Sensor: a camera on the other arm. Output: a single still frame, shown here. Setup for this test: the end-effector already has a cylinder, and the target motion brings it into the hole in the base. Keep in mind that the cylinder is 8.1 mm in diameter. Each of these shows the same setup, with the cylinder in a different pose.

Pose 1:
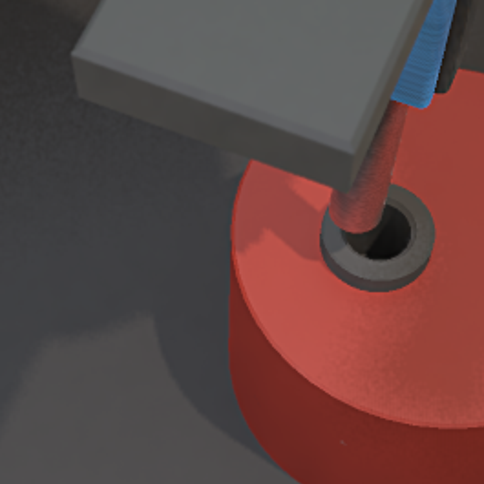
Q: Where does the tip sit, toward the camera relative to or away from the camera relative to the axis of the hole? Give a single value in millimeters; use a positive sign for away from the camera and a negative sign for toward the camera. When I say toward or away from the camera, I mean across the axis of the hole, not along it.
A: -4
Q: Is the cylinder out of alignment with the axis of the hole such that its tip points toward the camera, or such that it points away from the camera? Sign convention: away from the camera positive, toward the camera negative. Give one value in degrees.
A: -3
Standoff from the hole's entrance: 11 mm

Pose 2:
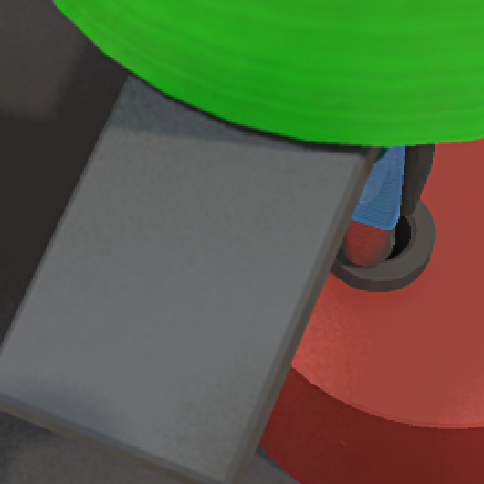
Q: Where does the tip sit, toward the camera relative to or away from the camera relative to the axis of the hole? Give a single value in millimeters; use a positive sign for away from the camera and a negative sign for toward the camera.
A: -4
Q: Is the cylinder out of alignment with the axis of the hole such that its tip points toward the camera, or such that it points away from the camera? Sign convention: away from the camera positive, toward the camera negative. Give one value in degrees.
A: 9
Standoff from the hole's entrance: 2 mm
